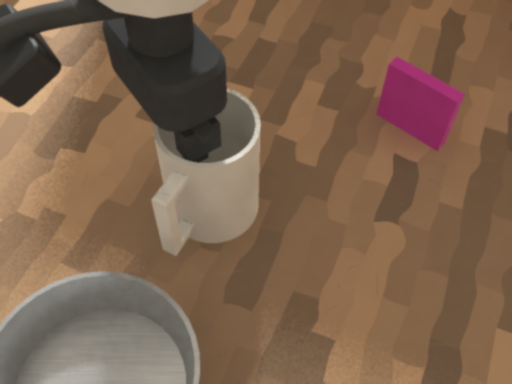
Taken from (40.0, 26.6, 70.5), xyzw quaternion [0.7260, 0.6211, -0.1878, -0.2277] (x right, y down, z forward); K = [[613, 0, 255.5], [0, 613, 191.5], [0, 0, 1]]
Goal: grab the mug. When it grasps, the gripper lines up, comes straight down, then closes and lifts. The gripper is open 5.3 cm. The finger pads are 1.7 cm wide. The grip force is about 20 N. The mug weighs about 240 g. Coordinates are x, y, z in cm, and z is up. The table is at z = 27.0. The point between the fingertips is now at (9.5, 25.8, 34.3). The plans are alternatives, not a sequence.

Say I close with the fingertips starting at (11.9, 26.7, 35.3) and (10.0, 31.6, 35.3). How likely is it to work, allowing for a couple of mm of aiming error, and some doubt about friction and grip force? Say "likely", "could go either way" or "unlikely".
could go either way

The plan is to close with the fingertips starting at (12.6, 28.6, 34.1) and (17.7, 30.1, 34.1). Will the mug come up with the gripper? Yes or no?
Yes

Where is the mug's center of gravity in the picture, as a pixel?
(206, 178)
